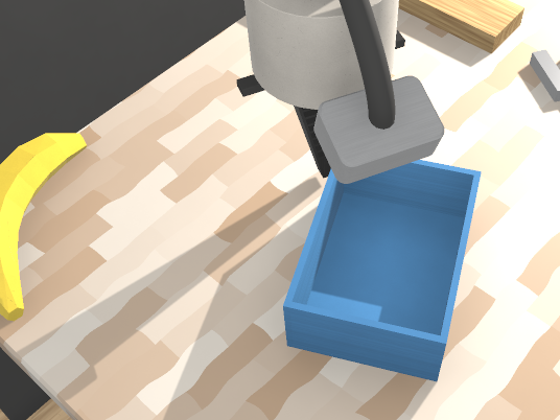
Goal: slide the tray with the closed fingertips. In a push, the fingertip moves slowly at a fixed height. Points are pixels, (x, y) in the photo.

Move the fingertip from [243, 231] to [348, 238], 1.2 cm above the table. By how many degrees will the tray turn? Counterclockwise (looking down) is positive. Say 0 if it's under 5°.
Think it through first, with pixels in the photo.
In the photo, it goes mostly right.
The center of mass is at [385, 262]. Projected to the push's height, it's at [385, 267].
The push's line passes above the center of mass.
Pushing right, above the center of mass, turns it clockwise.
Answer: -14
